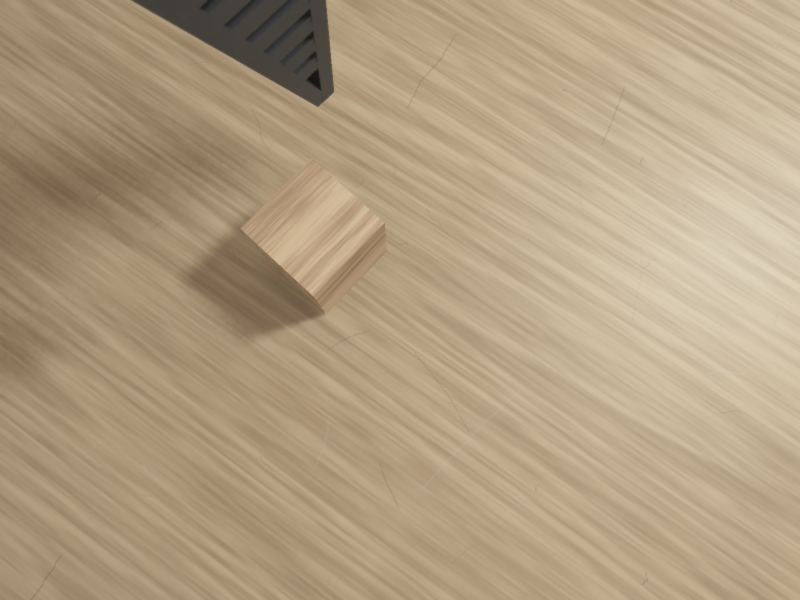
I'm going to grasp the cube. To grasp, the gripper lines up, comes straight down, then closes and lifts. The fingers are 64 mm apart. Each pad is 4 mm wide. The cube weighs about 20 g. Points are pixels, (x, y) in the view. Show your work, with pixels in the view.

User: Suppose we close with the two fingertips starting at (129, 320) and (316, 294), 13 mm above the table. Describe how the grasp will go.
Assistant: Way in: a finger hits the cube at (309, 288).
Answer: A finger hits the cube on the way in.
